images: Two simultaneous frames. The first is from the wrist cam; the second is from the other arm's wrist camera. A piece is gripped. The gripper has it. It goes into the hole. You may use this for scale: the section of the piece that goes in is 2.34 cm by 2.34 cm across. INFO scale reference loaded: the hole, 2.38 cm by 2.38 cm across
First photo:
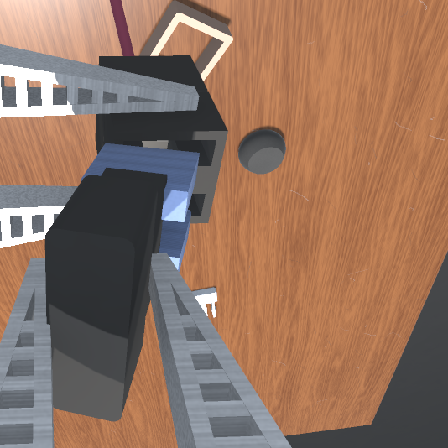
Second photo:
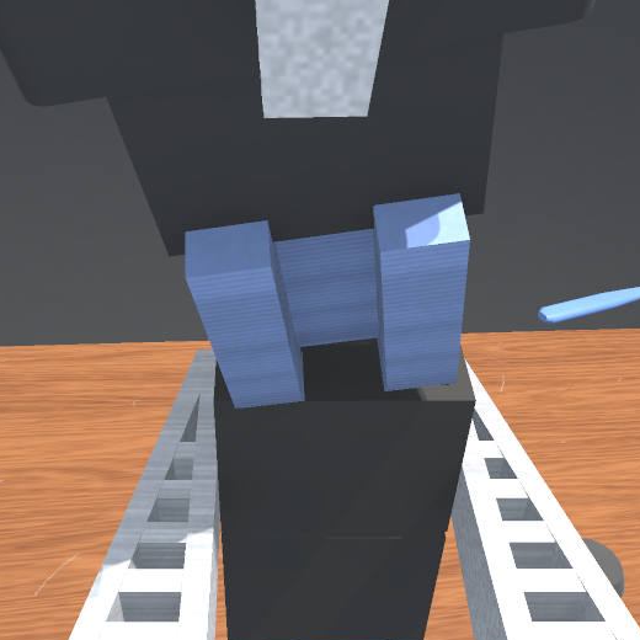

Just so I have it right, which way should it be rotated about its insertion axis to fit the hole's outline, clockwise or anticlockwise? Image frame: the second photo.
Clockwise
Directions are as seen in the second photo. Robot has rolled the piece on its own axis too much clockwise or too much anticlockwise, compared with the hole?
anticlockwise
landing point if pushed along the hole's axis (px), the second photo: [332, 347]
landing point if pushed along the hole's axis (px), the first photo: [145, 178]
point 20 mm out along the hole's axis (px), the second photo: [345, 171]
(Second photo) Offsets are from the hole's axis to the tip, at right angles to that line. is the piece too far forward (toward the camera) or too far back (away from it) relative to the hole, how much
too far forward, 5.1 mm
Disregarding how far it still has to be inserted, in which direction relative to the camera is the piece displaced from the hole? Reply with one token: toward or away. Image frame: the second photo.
toward
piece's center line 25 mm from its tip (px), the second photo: [313, 152]
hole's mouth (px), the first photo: [164, 180]
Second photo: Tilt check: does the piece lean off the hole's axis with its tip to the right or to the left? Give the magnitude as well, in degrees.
right, 6.4 degrees
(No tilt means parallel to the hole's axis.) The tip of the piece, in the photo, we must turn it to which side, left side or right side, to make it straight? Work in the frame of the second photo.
left
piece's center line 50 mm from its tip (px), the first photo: [103, 293]
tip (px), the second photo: [334, 310]
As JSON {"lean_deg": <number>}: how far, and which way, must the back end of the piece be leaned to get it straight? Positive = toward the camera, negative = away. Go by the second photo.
{"lean_deg": -19.5}
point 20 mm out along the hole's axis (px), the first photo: [177, 225]
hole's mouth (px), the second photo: [336, 320]
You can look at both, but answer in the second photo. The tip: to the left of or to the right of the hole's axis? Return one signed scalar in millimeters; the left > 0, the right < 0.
+0.2
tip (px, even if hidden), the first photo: [148, 189]
